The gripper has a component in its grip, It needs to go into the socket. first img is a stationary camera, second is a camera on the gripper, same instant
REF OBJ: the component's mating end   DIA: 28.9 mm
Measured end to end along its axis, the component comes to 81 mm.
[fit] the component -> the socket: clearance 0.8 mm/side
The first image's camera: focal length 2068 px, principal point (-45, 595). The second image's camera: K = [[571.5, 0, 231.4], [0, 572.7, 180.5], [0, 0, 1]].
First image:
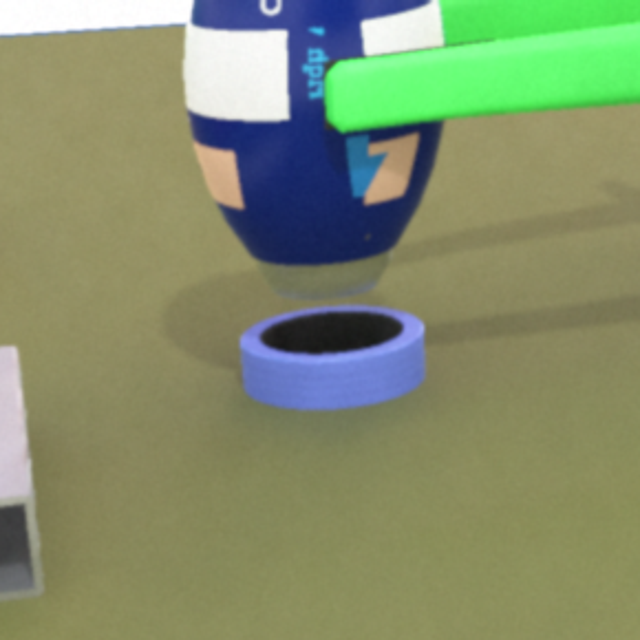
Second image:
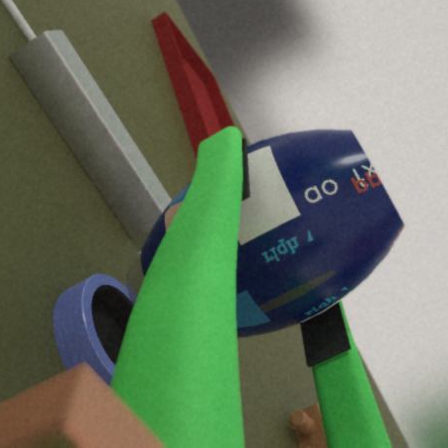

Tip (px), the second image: (147, 298)
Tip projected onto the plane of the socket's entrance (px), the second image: (115, 315)
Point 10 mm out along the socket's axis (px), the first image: (328, 288)
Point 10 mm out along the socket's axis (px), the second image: (148, 316)
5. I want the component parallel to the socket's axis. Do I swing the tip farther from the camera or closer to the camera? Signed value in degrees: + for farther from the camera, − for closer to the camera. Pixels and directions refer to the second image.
0
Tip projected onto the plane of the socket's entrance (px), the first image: (328, 339)
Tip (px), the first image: (325, 284)
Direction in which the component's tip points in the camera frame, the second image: [-0.86, 0.48, 0.20]
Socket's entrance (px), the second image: (123, 330)
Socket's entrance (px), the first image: (331, 332)
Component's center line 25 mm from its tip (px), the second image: (214, 263)
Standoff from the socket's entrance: 12 mm
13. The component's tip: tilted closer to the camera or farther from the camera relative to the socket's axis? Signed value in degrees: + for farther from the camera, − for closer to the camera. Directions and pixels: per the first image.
0
